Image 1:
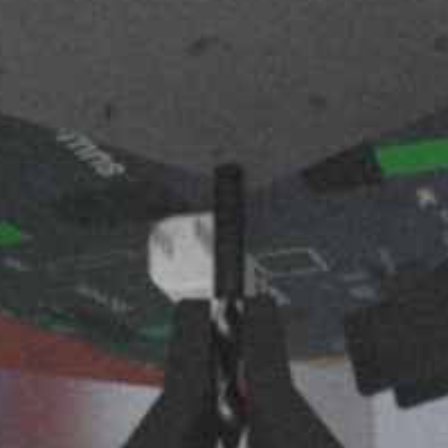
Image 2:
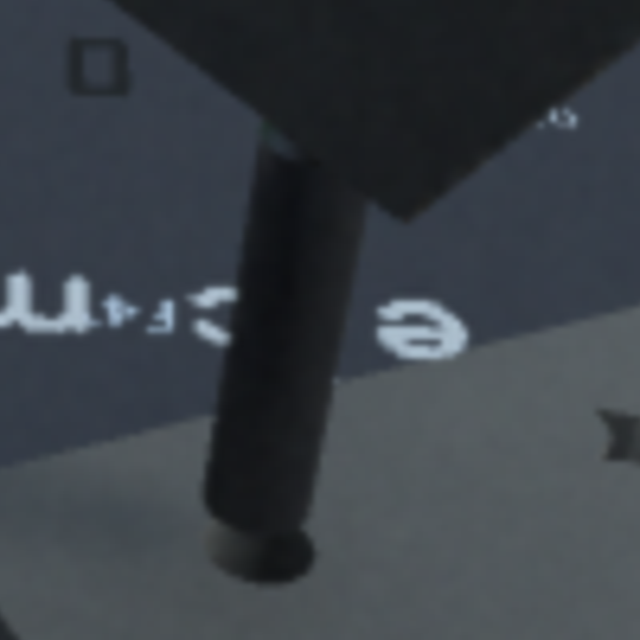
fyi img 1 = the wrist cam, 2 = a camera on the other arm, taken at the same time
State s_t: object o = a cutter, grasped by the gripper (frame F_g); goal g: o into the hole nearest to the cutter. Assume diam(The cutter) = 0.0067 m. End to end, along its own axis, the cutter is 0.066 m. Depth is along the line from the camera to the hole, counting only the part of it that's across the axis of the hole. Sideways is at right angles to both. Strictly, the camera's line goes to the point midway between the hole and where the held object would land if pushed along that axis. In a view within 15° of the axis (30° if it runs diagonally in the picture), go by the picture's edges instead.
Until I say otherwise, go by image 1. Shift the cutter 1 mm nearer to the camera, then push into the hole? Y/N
Yes. It's already straight, so go ahead.

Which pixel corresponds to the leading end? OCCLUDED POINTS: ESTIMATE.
(228, 167)

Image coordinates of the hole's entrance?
(228, 153)

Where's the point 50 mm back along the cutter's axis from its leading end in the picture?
(229, 395)

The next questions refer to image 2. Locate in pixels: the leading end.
(254, 508)

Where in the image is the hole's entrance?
(258, 546)

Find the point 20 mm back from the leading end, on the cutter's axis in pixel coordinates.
(298, 260)

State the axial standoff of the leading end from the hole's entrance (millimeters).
3 mm

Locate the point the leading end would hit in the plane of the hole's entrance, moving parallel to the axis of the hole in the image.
(247, 543)

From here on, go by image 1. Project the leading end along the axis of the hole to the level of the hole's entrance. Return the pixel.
(228, 155)

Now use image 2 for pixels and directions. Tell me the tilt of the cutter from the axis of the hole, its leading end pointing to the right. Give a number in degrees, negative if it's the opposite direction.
1
